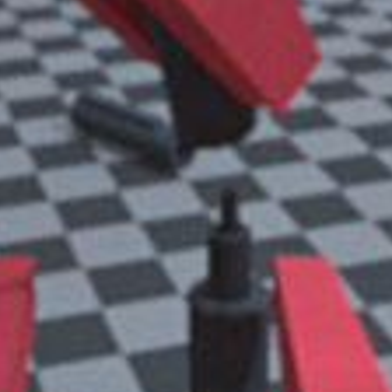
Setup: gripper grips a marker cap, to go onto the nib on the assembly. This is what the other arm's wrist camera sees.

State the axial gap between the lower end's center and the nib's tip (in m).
0.0124 m
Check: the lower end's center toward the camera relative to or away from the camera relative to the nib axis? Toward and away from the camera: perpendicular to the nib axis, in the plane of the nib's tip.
Toward
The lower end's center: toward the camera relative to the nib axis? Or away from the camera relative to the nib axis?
Toward
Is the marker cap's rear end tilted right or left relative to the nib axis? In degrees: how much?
Left, 8.8 degrees
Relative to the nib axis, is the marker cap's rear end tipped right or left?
Left
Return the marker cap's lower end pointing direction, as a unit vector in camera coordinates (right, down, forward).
[0.19, 0.79, 0.58]
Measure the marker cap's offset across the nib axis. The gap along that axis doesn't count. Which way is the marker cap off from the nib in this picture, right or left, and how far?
Left, 1.7 mm
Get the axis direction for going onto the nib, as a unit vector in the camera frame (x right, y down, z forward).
[0.03, 0.88, 0.47]
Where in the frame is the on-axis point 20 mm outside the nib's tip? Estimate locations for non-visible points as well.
(230, 42)
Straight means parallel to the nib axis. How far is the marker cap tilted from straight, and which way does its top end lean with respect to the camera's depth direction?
8.9 degrees, top end toward the camera
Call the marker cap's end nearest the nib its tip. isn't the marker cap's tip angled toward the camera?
no
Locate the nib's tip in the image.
(229, 187)
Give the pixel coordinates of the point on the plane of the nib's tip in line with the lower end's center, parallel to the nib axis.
(216, 219)
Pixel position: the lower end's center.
(215, 127)
